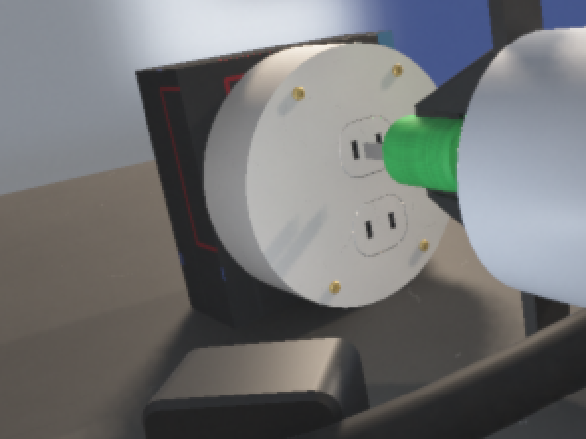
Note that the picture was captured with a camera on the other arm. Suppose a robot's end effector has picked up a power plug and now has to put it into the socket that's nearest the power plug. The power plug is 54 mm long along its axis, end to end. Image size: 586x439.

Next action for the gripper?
It's lined up and straight, so slide it straight in.

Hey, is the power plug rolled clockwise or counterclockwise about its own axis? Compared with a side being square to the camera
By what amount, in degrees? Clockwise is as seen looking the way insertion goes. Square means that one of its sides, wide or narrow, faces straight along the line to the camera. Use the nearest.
18° counterclockwise

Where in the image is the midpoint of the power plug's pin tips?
(377, 146)

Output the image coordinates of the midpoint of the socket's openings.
(367, 146)

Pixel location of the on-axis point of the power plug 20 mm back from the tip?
(410, 149)

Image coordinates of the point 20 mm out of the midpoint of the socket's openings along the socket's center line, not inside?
(399, 149)

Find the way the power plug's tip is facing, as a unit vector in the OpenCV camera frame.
[-0.69, -0.08, 0.72]

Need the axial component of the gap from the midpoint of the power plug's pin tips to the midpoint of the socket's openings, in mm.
6.5

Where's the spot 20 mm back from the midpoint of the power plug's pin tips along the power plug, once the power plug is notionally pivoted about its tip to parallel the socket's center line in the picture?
(410, 150)

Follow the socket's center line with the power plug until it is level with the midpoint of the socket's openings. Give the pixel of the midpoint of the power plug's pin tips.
(367, 145)
